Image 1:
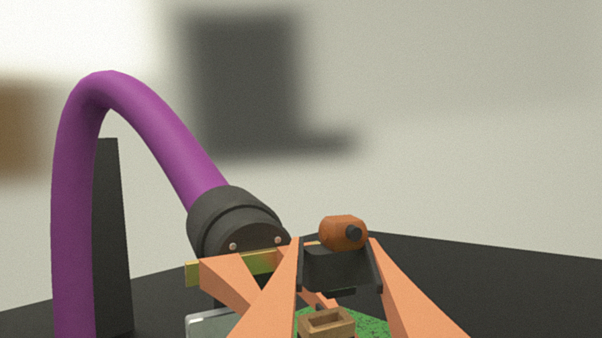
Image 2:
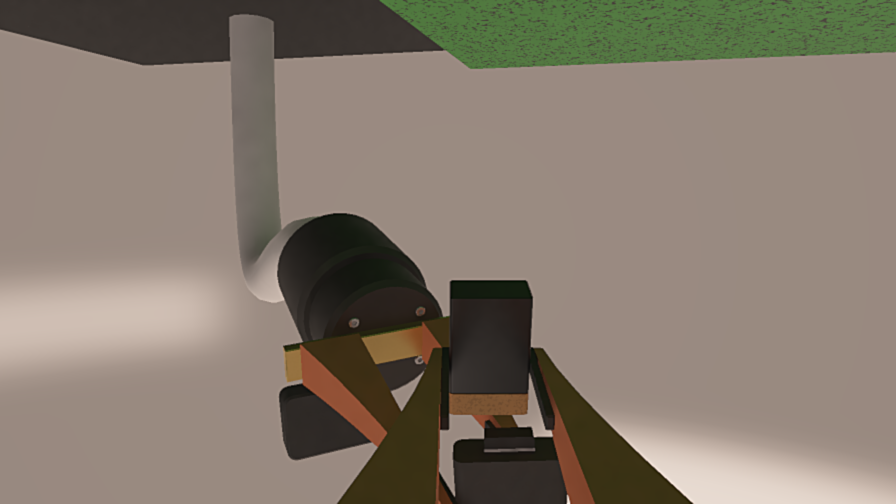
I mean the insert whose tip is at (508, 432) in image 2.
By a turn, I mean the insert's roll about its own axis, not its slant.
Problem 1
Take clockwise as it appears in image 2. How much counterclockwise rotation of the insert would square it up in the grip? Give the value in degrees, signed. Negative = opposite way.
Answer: 26.8
